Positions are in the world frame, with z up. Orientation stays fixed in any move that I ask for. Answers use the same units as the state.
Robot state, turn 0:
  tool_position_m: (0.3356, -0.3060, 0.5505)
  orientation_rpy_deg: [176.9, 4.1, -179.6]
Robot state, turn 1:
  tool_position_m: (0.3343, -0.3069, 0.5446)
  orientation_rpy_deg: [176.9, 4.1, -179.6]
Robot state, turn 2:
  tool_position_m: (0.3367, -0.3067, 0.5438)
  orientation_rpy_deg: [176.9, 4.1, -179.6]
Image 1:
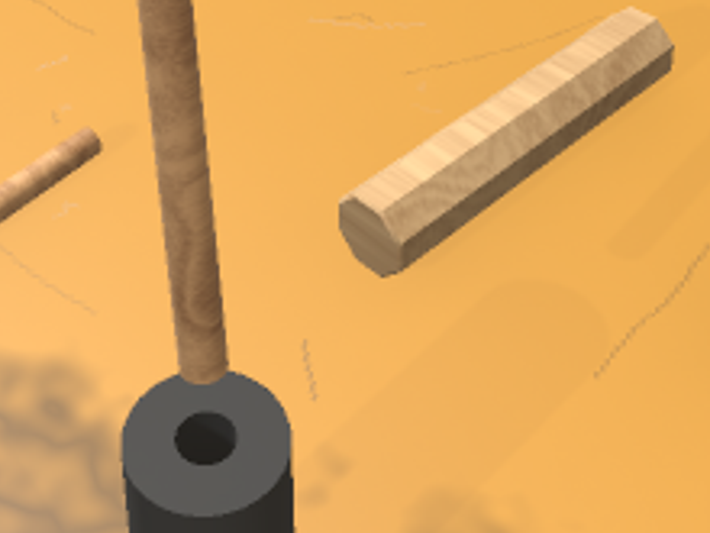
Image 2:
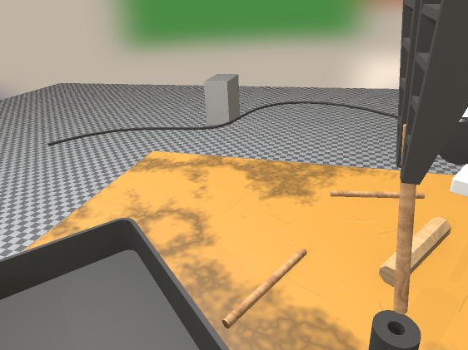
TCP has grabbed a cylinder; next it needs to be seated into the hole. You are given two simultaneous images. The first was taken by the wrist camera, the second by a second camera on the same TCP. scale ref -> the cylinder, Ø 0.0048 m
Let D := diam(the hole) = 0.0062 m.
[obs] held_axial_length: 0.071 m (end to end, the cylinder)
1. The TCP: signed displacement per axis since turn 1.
(0.0024, 0.0002, -0.0008)
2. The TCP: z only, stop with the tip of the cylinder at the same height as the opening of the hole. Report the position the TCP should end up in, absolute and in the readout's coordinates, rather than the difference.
(0.3367, -0.3067, 0.5341)
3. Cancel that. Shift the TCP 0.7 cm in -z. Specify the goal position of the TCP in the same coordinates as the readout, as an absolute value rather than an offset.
(0.3367, -0.3067, 0.5368)
